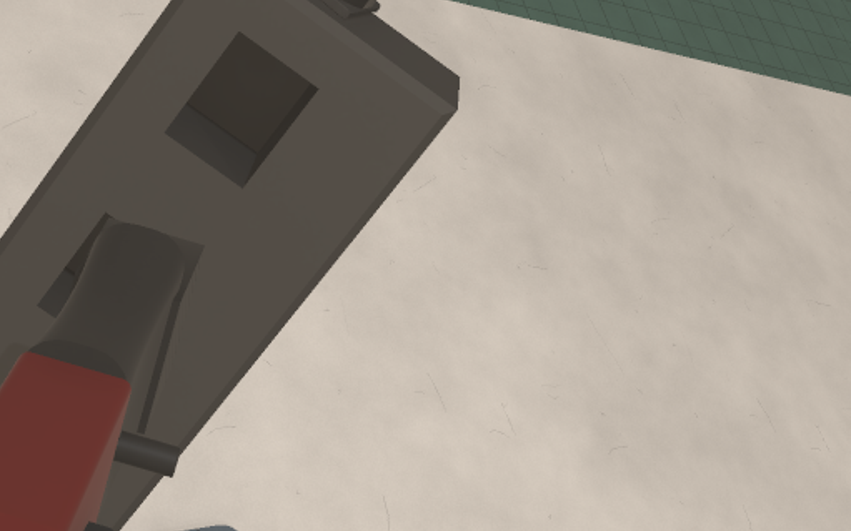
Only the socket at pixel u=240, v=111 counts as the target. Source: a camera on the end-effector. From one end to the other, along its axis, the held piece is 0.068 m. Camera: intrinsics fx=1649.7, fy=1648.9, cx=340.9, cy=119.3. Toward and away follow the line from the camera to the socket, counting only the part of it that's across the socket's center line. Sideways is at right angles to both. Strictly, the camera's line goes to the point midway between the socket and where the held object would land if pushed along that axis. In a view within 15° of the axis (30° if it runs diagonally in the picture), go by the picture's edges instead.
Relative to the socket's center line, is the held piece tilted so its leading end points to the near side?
No

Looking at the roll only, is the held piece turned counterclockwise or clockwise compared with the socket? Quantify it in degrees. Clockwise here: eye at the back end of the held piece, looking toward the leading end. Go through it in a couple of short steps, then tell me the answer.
Across its leading end, its midline runs from (97, 277) to (186, 304)
Matched to the socket, that would run from (103, 264) to (180, 317)
So it's rolled about 20° counterclockwise
So: 20° counterclockwise

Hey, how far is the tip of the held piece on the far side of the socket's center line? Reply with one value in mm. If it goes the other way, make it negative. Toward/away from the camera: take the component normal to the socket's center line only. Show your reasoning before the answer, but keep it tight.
Leading end at (141, 291), socket at (240, 111)
Gap along the axis ≈ 26.5 mm
Pushed straight in, it lands at (183, 207)
Its miss has a component of 111.8 px to the far side
Scale that way ≈ 7.37 px/mm
Offset = 111.8 / 7.37 = 15.2 mm
So: 15.2

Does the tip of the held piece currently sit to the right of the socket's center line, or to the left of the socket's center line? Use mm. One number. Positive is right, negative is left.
-1.0
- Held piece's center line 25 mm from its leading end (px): (93, 388)
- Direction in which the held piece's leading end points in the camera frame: [0.07, -0.28, 0.96]
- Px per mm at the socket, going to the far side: 7.5
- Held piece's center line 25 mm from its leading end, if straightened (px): (90, 393)
